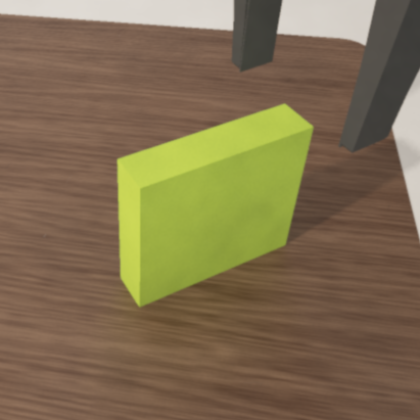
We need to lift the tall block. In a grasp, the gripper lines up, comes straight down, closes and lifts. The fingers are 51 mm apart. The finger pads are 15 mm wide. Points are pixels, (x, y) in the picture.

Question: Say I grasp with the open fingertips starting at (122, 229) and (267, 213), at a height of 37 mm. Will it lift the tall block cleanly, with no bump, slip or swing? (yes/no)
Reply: no
